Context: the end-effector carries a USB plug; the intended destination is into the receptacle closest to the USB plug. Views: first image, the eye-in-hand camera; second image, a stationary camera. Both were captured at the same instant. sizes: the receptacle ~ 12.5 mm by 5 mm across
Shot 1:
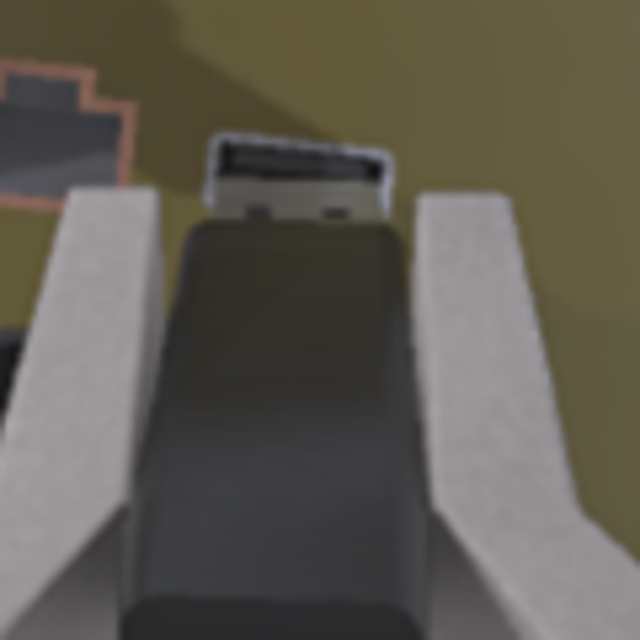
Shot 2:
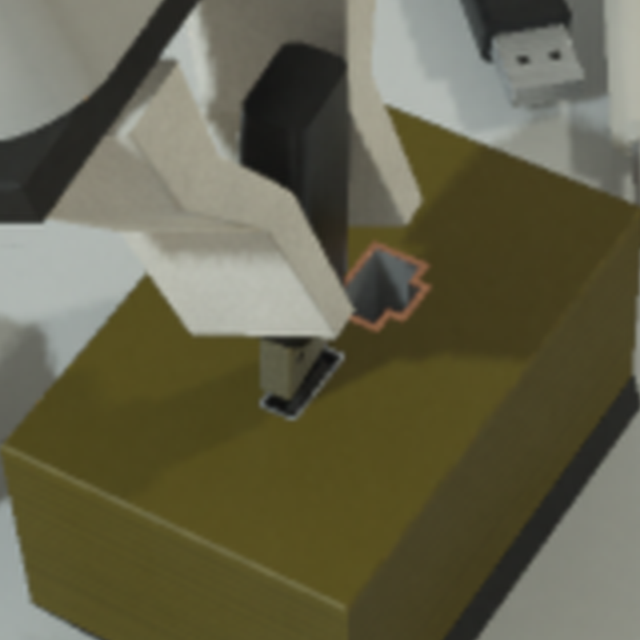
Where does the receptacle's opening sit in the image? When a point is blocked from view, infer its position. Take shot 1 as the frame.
(299, 179)
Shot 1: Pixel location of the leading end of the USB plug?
(298, 209)
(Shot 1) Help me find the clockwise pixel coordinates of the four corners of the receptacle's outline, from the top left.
(218, 138), (387, 157), (379, 221), (211, 202)
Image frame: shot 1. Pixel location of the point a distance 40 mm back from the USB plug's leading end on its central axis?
(278, 539)
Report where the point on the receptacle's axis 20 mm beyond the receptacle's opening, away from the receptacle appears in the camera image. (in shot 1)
(294, 322)
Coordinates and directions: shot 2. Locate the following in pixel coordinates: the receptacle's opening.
(302, 380)
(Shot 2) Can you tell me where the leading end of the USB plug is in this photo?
(294, 364)
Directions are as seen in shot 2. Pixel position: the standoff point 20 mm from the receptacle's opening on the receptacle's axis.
(295, 280)
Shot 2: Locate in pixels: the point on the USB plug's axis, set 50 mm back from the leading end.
(294, 95)
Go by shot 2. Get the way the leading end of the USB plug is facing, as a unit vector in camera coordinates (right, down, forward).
[0.03, 0.53, 0.85]
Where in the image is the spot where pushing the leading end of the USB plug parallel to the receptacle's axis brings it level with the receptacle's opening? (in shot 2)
(295, 378)
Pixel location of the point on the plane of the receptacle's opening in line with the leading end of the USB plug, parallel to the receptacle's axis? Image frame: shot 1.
(299, 192)
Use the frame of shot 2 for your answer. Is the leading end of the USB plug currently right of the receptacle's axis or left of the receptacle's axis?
Left
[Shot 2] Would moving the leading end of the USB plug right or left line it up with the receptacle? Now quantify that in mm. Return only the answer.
Right, 0.8 mm
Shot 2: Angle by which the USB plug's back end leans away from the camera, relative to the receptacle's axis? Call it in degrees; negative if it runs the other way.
-1
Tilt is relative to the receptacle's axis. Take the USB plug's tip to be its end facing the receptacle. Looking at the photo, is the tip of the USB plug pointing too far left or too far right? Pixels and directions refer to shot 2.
It's pointing too far left.
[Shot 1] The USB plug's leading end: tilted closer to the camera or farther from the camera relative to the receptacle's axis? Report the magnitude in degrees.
Farther, 3°
